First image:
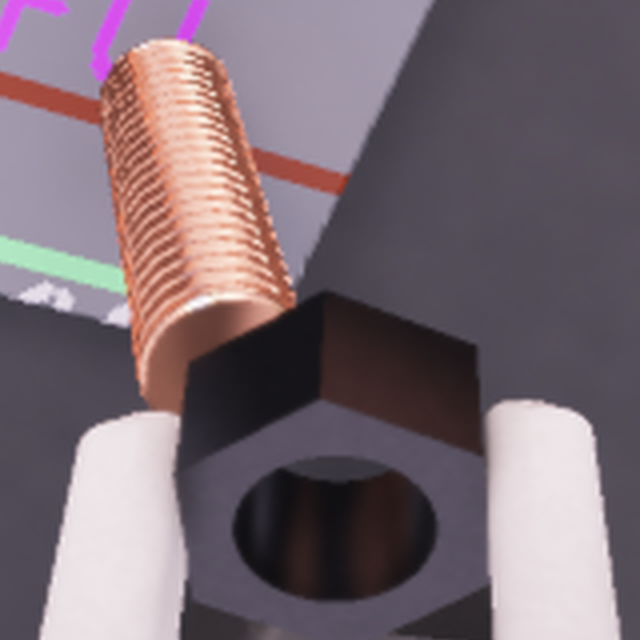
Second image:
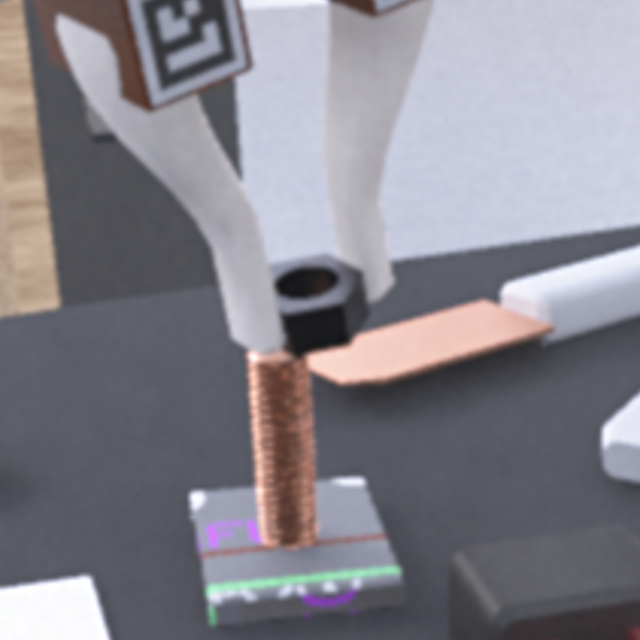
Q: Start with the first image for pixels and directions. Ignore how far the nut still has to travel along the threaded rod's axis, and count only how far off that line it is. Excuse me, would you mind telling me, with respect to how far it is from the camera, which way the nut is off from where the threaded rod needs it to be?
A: Too far from the camera

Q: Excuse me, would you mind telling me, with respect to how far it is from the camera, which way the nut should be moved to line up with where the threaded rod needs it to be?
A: Nearer the camera

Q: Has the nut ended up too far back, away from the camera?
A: Yes

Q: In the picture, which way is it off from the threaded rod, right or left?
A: right

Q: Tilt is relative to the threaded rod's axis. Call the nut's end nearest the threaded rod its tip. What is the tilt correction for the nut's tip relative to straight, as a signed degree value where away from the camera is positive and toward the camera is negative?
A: +5°

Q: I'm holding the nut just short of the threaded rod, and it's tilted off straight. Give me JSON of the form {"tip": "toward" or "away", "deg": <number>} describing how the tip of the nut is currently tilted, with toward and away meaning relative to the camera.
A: {"tip": "toward", "deg": 5}

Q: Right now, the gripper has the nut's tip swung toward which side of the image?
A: Right
